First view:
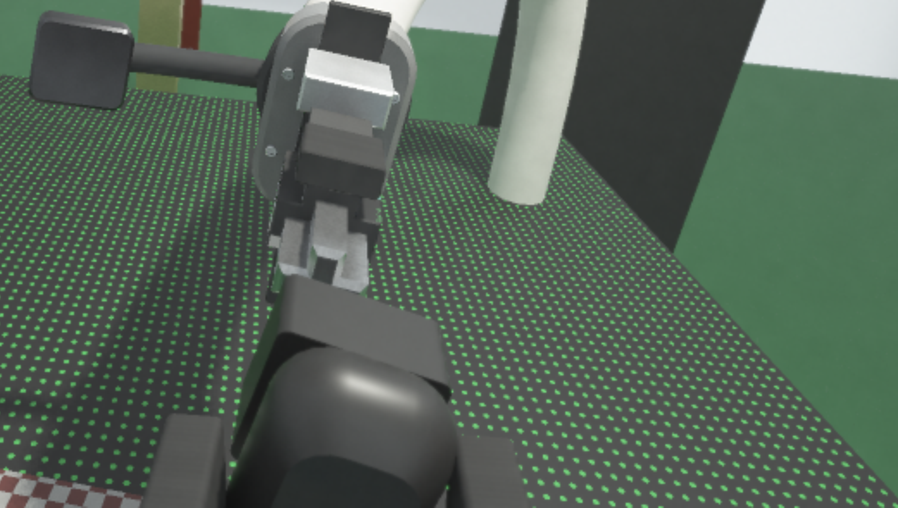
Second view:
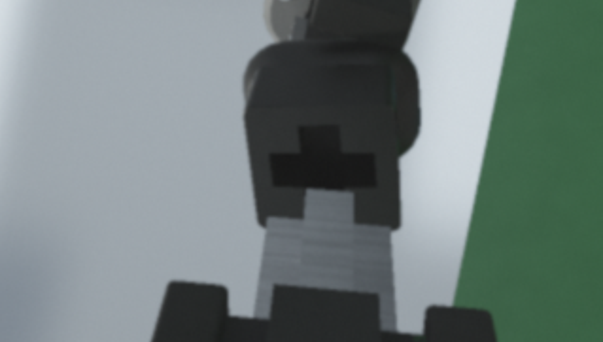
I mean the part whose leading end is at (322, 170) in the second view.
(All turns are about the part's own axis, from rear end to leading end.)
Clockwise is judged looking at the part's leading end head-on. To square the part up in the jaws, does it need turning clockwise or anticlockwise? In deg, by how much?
clockwise, 19 degrees

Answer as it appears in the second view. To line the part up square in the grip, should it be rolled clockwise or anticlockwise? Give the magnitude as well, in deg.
clockwise, 19 degrees
